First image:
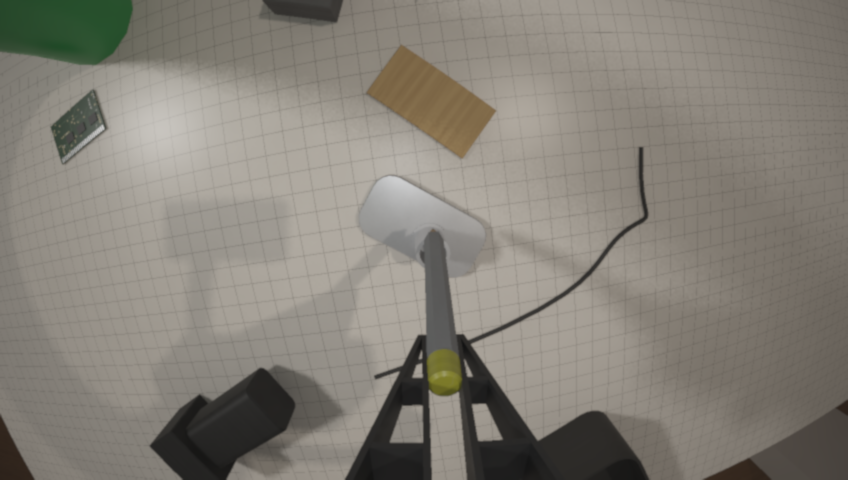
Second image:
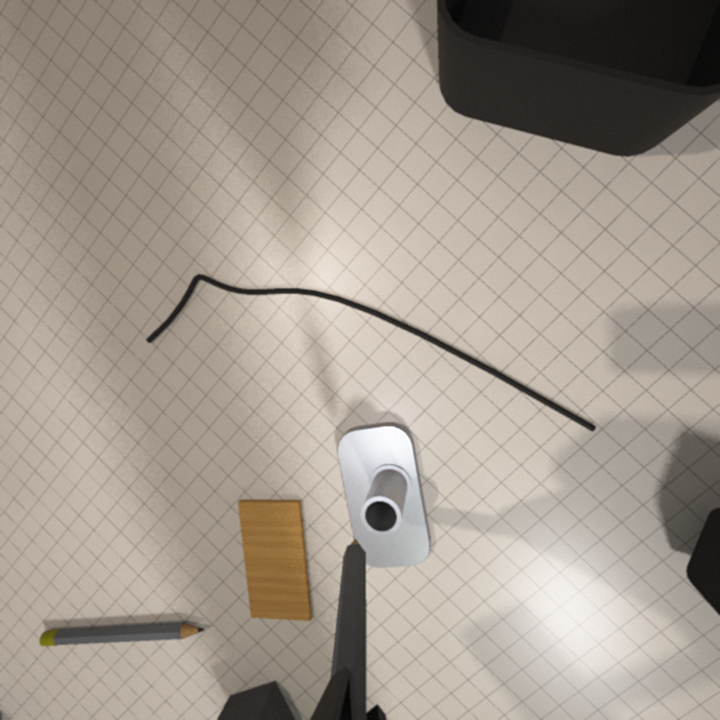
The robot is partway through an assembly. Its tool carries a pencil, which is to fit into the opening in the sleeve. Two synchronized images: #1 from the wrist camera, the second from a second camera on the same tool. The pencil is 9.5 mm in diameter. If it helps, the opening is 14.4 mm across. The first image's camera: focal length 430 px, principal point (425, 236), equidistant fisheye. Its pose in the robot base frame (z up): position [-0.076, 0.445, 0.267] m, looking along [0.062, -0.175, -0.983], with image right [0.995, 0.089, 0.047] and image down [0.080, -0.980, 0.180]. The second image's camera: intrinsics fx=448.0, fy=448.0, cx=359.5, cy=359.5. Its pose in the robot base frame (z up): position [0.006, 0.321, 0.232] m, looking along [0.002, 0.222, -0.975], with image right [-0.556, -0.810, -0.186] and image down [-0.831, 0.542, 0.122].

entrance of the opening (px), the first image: (433, 253)
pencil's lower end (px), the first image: (432, 229)
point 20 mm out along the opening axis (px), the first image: (435, 262)
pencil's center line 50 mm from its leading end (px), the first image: (436, 273)
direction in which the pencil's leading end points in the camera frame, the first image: [-0.01, -0.37, 0.93]
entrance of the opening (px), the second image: (380, 516)
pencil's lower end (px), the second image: (355, 540)
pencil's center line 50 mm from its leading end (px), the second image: (352, 604)
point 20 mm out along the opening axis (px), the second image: (373, 539)
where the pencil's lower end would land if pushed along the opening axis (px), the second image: (357, 533)
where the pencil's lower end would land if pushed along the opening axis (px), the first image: (432, 227)
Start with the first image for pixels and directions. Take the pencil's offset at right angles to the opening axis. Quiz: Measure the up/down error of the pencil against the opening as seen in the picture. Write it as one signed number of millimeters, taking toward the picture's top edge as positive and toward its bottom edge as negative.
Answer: +14 mm
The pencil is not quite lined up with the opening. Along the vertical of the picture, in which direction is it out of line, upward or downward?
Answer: Upward
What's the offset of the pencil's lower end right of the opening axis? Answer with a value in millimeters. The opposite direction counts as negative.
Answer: -1
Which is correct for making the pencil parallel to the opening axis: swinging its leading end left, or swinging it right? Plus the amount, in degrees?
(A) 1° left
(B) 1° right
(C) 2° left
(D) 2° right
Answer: C
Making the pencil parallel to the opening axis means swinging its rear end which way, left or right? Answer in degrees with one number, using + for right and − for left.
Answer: 2
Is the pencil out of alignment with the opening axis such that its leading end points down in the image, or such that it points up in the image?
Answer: up
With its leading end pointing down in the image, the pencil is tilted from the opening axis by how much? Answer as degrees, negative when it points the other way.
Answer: -11
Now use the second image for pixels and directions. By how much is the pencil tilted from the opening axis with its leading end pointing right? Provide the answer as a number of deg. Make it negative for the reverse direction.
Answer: -8
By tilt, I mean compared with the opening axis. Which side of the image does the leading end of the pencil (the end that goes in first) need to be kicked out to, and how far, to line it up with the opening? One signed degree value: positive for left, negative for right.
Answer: -8°
